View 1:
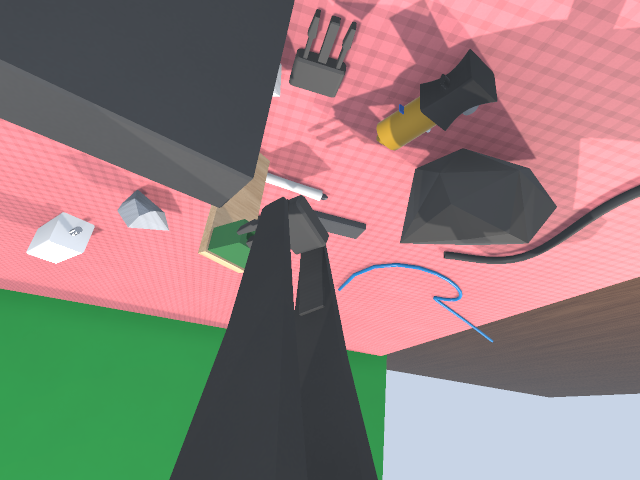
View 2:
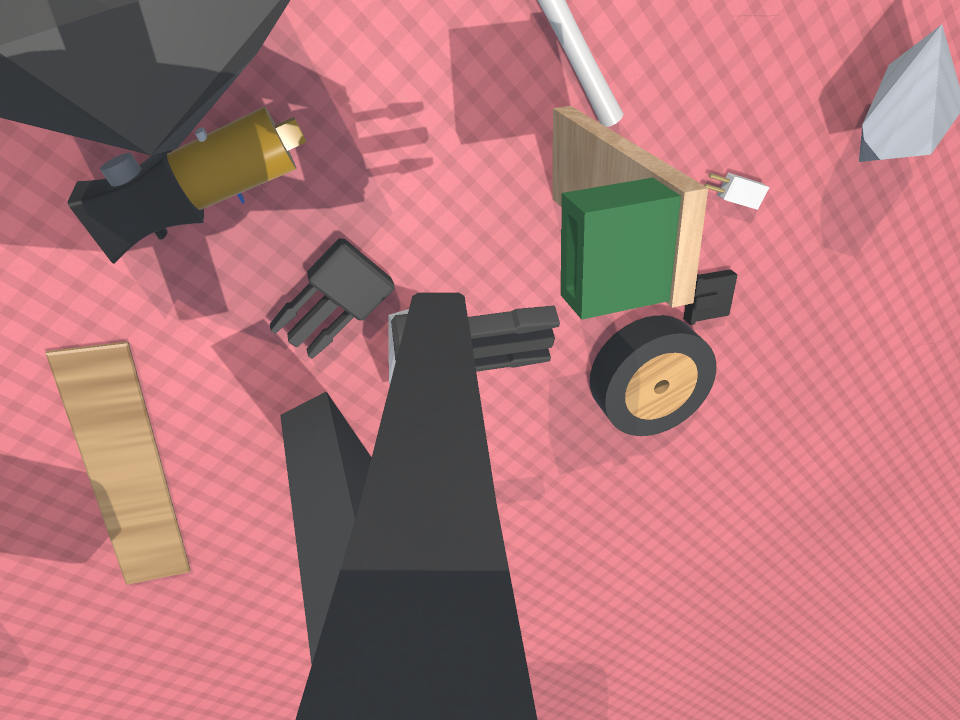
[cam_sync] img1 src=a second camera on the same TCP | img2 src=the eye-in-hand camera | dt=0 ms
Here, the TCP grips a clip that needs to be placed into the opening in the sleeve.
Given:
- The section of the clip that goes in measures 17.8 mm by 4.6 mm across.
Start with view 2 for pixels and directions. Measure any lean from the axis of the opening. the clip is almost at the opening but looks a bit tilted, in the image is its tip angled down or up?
its tip is angled down.
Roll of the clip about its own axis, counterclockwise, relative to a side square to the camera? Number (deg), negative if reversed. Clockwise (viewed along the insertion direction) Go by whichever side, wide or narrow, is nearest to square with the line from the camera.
31
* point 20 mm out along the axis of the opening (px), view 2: [484, 273]
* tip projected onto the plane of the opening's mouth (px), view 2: [585, 327]
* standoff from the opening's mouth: 7.8 mm
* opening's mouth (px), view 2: [571, 257]
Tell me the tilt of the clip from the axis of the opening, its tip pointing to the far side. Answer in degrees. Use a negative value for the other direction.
-5
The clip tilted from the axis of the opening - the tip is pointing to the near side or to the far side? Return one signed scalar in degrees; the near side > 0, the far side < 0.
5
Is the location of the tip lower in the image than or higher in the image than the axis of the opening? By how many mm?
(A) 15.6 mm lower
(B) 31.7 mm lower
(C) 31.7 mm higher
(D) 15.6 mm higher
A
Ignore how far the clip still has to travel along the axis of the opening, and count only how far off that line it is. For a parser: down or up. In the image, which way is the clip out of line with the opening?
down
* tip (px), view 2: [552, 334]
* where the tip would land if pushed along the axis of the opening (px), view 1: [237, 246]
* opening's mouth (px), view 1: [261, 241]
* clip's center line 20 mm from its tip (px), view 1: [285, 230]
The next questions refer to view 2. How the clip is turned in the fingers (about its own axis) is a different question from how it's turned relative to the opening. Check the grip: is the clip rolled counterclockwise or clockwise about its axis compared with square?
clockwise
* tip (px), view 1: [249, 243]
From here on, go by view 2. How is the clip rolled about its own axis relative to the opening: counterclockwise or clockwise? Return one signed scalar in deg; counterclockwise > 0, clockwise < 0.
-26
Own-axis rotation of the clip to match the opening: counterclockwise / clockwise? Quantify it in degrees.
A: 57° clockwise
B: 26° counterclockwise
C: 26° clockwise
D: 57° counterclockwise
B
